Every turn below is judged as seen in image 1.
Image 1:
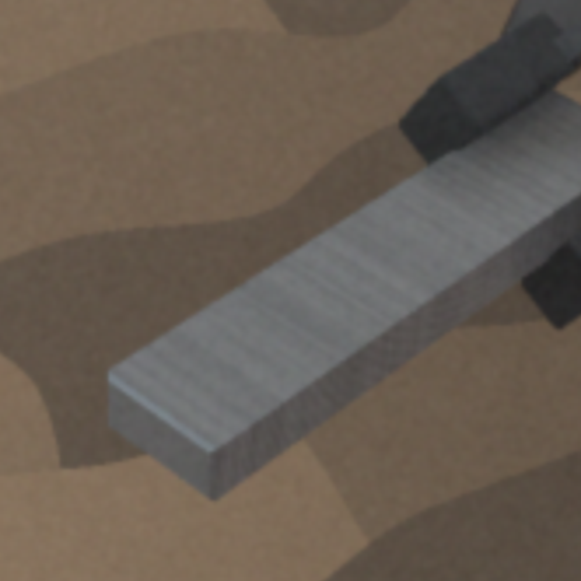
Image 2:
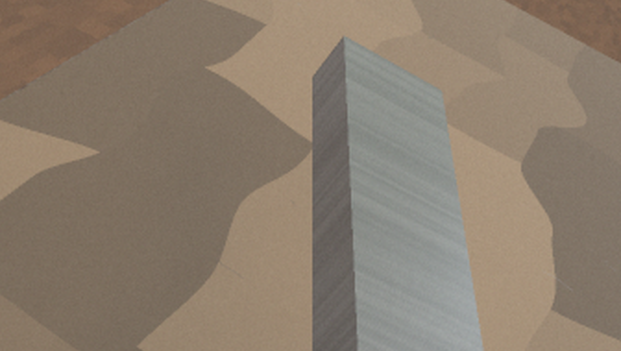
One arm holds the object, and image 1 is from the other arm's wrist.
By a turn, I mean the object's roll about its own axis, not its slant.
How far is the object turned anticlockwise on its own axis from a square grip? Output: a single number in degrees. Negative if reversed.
+31

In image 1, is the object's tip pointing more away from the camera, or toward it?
toward

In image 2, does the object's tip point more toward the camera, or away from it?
away

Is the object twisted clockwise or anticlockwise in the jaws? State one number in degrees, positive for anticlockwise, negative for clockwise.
+31
